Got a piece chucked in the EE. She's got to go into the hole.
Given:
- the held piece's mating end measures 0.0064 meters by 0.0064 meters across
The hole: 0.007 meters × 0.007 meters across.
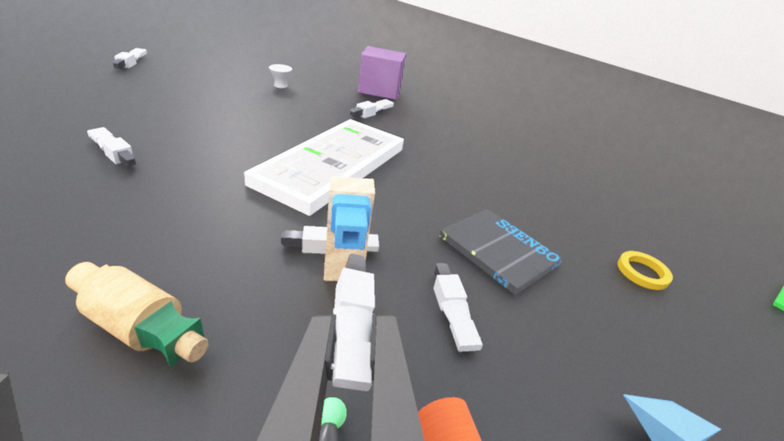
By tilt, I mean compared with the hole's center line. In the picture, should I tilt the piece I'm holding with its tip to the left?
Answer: Yes
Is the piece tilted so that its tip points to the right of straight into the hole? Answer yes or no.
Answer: yes
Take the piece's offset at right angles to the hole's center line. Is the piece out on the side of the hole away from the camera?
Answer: No
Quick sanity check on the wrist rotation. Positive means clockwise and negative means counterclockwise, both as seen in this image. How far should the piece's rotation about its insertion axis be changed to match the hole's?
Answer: -11°
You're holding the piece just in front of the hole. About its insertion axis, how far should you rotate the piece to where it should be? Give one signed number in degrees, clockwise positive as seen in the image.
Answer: -11°
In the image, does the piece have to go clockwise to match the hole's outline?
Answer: No.
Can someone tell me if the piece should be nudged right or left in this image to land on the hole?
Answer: It should be nudged left.
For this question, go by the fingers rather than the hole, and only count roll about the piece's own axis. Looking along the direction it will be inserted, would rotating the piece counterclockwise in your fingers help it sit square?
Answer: Yes
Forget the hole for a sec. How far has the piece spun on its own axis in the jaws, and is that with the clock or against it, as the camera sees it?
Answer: 19 degrees with the clock
